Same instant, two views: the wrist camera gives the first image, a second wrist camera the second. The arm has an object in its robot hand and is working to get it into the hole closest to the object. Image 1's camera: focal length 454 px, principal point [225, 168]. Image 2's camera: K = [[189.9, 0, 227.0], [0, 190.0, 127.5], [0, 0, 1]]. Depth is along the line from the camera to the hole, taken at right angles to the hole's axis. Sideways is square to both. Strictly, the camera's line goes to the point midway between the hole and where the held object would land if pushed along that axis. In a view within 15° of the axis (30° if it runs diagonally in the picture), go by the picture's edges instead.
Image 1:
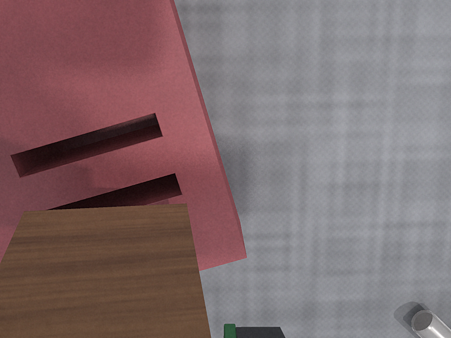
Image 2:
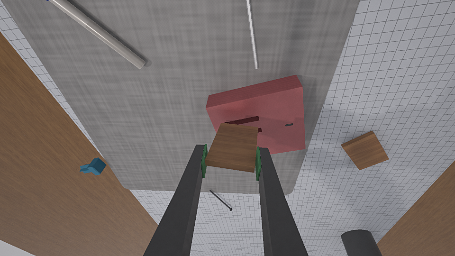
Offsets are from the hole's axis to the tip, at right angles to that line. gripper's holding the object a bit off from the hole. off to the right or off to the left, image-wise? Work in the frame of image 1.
to the right
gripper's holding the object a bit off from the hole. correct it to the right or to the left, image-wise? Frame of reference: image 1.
to the left
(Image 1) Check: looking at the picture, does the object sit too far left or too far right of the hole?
Too far right
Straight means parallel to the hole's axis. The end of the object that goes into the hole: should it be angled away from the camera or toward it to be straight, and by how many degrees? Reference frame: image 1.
Away from the camera, 4.4°
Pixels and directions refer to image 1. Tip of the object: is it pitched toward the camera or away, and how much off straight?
Toward, 4.4°
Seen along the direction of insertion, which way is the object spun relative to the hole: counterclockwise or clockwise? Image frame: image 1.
It's spun clockwise.
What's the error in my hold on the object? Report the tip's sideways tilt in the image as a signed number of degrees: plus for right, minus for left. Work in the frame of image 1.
-11.1°
